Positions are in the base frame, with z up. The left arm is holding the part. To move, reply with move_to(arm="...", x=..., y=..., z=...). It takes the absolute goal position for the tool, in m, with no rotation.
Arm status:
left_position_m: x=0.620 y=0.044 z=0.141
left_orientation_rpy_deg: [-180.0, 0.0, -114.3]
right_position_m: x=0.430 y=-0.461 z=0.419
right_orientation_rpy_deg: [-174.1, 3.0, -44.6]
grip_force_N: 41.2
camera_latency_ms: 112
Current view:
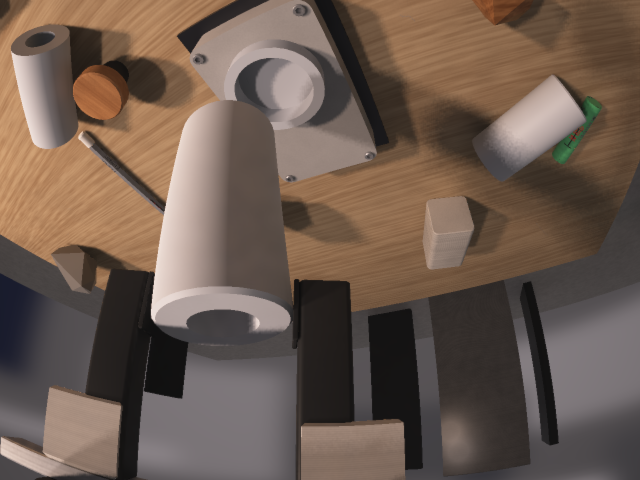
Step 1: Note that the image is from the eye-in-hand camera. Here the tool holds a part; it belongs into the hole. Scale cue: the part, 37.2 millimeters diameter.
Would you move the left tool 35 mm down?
move_to(arm="left", x=0.620, y=0.044, z=0.106)
